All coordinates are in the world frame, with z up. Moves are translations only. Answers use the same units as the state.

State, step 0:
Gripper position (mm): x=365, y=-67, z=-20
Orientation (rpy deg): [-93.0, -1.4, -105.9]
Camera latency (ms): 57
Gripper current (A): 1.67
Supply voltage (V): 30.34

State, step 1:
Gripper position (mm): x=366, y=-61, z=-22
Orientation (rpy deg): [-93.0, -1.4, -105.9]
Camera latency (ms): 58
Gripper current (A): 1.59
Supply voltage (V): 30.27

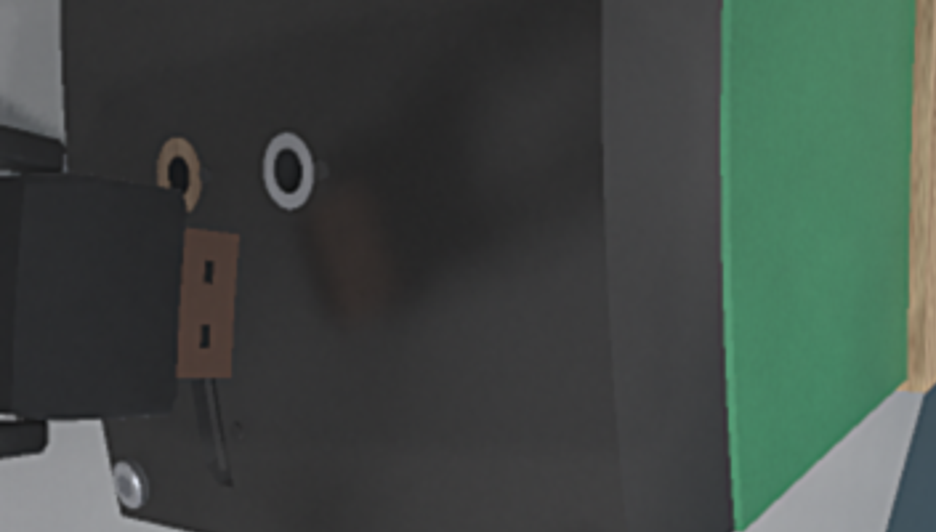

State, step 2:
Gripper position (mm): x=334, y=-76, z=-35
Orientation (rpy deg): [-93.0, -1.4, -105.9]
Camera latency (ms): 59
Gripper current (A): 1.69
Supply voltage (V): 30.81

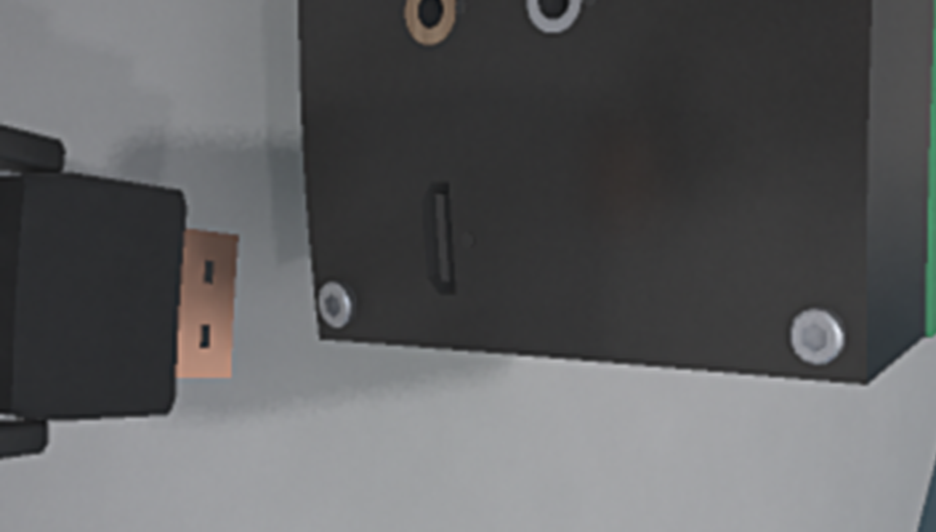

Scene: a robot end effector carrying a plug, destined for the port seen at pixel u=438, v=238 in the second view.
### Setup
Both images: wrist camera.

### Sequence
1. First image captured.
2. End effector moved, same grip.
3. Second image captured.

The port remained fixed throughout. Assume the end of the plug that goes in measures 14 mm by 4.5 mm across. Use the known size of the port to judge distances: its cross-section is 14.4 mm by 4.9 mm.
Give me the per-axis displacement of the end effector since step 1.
x=-32, y=-15, z=-13
